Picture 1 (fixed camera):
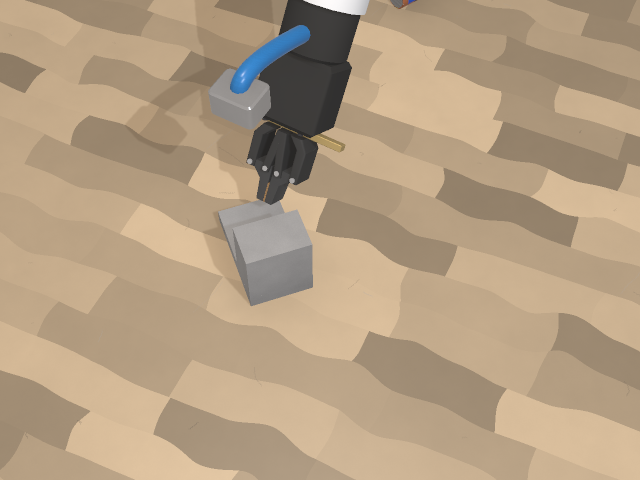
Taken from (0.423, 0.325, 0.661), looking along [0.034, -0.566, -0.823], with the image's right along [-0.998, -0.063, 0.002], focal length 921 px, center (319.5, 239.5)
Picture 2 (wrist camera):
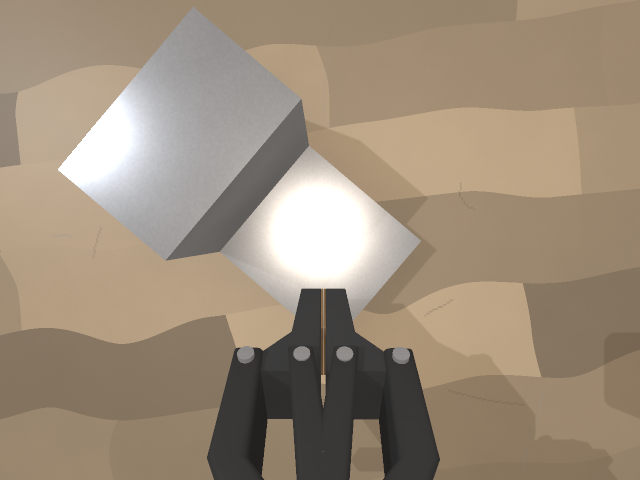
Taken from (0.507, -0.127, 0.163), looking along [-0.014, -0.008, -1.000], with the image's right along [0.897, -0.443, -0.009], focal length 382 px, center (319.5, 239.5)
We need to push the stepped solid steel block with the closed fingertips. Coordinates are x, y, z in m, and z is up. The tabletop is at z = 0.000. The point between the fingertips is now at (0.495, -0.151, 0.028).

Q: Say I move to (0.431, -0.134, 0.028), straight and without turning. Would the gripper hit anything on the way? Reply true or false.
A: false
